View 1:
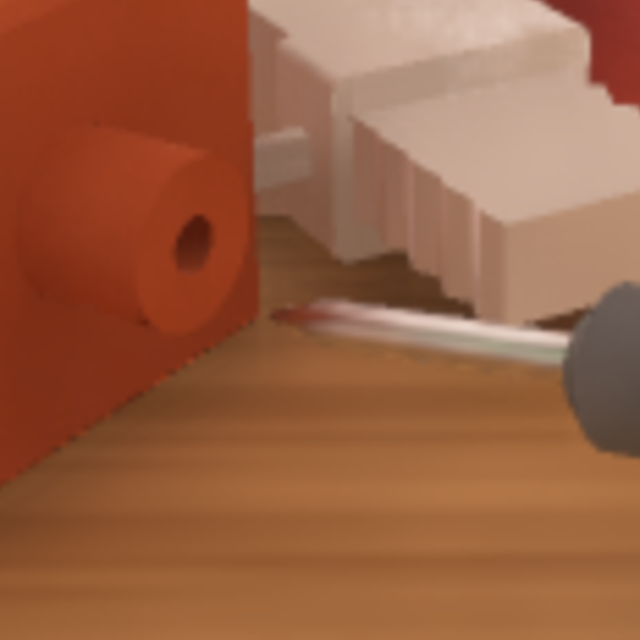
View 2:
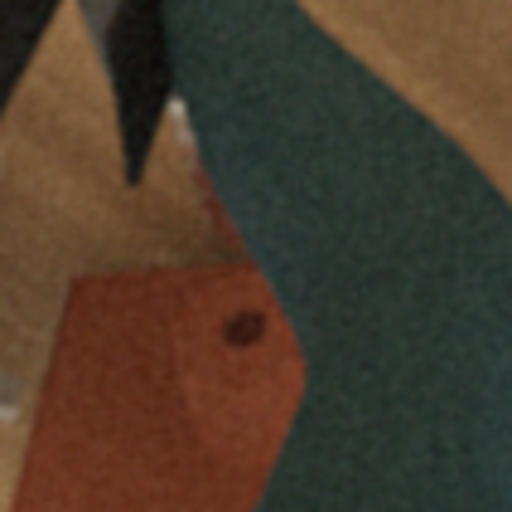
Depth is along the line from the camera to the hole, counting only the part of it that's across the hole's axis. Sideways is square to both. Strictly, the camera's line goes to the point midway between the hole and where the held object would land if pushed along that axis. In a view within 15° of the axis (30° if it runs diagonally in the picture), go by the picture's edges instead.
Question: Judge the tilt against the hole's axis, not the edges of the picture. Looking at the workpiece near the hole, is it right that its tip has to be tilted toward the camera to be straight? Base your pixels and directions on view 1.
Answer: Yes

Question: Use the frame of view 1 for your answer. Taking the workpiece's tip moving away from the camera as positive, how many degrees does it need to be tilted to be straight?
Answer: -5°

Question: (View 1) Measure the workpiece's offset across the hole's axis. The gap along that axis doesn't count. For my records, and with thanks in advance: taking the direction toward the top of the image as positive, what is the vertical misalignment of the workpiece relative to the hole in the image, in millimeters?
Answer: -3 mm

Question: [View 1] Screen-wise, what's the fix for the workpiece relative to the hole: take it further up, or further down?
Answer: Take it further up on the screen.

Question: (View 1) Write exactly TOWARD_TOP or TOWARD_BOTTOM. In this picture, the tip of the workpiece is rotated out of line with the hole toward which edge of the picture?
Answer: TOWARD_BOTTOM

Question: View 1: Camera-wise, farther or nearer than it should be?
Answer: Farther

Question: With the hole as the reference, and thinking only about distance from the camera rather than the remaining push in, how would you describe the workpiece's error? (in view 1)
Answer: Further from the camera than the target

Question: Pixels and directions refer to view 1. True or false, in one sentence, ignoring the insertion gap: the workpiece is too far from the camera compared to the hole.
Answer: True, it is too far from the camera.
